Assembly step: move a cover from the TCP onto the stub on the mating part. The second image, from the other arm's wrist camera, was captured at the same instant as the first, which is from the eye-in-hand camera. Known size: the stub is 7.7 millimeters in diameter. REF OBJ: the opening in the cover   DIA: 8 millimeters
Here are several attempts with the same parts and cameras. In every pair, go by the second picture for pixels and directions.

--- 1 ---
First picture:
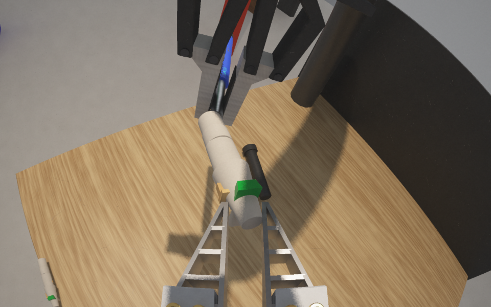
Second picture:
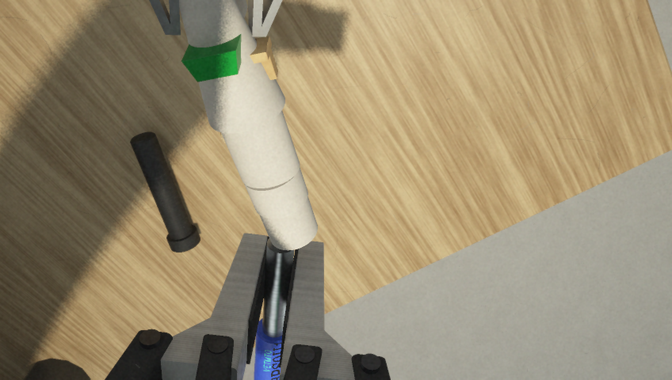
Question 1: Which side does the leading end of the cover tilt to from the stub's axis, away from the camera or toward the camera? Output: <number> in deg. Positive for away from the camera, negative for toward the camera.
5

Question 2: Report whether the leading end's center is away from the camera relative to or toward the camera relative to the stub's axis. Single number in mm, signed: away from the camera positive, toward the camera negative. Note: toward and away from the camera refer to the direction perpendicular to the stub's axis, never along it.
1

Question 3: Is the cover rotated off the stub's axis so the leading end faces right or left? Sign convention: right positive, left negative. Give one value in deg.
19

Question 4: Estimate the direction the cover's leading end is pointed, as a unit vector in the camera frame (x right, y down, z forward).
[0.21, 0.73, 0.65]

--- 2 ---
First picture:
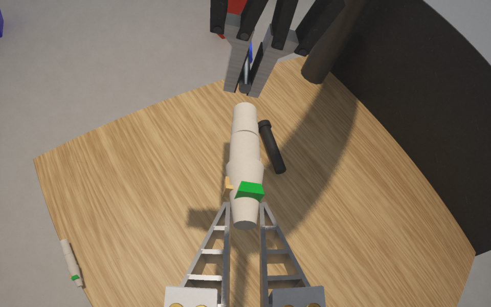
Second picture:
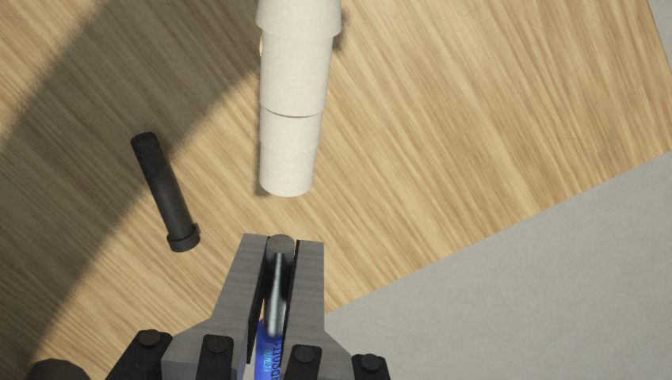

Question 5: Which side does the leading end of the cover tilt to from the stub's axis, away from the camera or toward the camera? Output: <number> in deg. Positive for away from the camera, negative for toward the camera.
0

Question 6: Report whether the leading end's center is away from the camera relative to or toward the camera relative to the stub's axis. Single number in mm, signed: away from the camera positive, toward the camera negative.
0

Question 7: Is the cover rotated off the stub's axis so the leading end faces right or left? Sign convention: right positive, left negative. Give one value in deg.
0

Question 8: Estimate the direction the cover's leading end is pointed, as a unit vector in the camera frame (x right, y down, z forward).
[-0.12, 0.79, 0.60]

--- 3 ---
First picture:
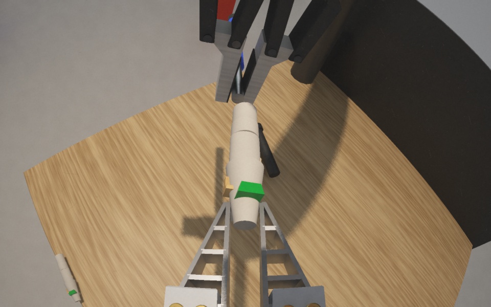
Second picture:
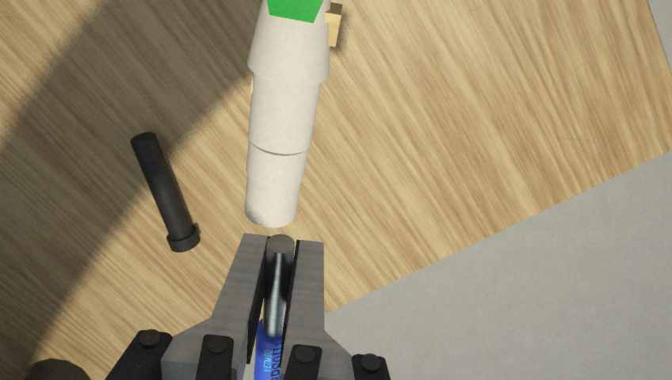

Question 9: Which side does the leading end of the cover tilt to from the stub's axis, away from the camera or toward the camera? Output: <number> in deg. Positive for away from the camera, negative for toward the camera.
-1

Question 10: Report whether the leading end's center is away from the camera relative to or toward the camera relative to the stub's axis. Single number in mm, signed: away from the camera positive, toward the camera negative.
-1

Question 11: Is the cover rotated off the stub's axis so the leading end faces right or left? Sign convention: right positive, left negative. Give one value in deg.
-3

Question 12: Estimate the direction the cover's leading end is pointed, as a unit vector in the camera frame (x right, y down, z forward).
[-0.17, 0.79, 0.58]

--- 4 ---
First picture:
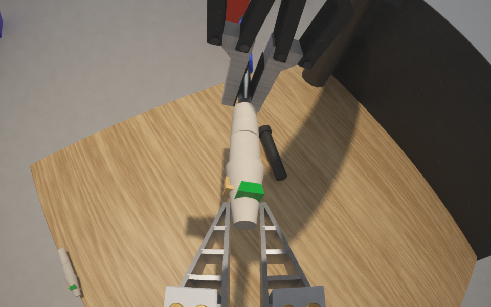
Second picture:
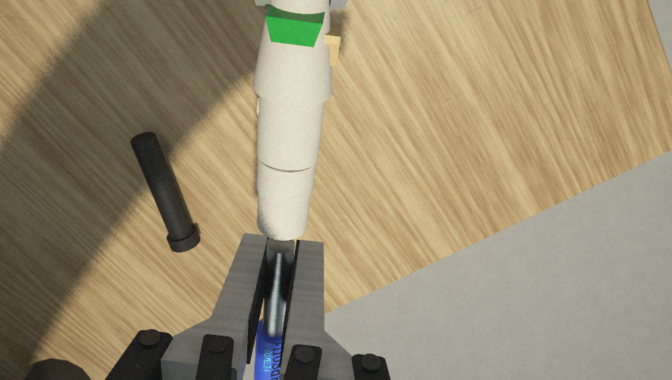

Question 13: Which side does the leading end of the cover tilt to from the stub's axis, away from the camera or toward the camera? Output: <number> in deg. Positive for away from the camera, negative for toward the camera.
0

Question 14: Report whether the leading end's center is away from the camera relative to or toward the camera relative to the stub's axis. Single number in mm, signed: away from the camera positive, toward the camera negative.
0

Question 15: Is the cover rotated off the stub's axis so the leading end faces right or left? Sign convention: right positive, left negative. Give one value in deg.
0

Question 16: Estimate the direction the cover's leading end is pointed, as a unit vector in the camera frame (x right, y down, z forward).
[-0.12, 0.79, 0.60]

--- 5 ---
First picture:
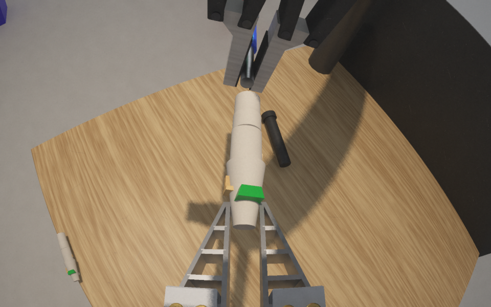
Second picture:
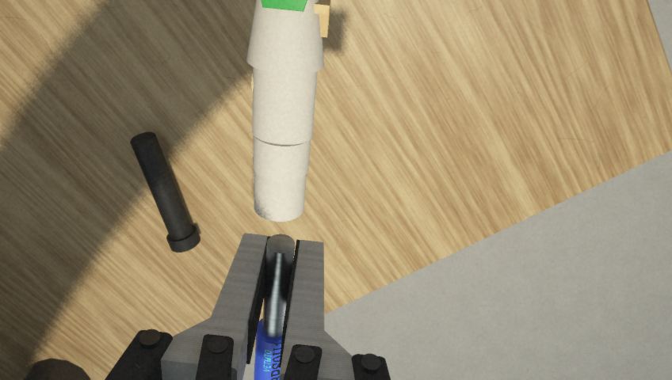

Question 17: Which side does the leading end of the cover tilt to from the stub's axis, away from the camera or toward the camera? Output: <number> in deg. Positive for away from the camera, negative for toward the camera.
-6

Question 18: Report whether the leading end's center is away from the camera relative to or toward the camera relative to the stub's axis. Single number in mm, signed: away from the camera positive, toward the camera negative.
3

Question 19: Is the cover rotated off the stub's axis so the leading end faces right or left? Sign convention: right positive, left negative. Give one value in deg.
1

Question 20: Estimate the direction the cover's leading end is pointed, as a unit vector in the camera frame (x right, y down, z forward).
[-0.09, 0.85, 0.51]
